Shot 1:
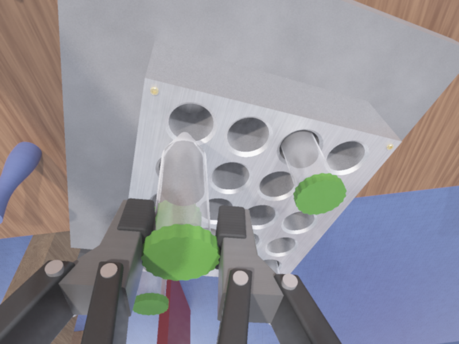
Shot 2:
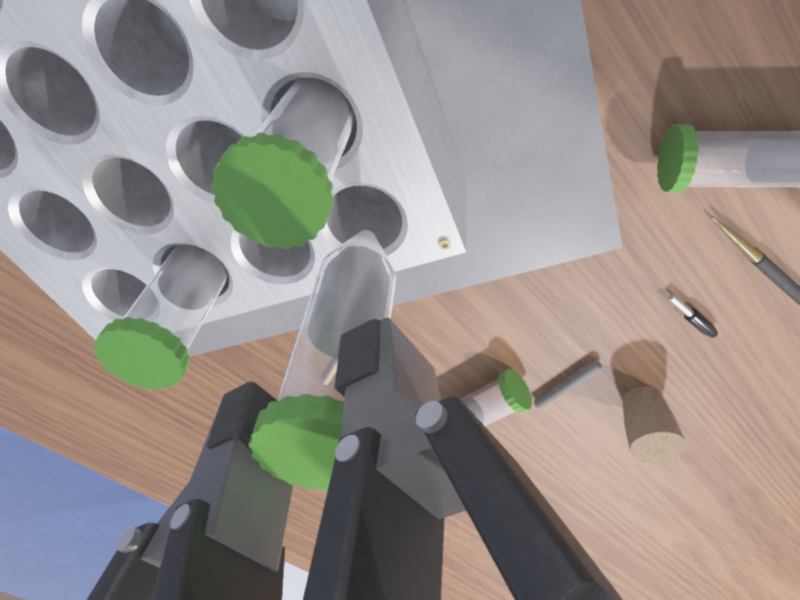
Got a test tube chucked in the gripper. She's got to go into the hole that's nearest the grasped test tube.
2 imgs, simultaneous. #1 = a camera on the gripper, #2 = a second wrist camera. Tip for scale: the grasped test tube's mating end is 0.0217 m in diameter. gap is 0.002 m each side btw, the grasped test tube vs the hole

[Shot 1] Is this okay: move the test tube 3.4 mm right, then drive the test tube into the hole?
Yes. It's already straight, so go ahead.

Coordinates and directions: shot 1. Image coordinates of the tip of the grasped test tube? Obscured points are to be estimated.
(184, 136)

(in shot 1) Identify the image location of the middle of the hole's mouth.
(191, 125)

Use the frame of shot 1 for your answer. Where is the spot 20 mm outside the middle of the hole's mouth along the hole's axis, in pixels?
(191, 146)

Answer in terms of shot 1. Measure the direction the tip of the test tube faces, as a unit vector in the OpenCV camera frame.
[-0.10, -0.66, 0.74]

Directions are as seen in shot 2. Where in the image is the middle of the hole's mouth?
(363, 223)

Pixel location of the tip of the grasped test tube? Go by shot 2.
(366, 237)

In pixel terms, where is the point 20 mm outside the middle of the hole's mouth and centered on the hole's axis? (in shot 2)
(353, 259)

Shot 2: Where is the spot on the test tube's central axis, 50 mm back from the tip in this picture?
(339, 357)

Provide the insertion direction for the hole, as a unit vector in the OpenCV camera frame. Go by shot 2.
[0.09, -0.65, 0.75]

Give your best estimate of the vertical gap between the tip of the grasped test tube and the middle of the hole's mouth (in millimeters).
10.8 mm

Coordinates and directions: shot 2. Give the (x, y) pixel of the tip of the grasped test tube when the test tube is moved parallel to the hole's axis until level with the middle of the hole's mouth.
(371, 219)

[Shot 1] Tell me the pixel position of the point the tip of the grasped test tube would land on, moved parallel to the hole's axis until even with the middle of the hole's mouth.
(185, 125)
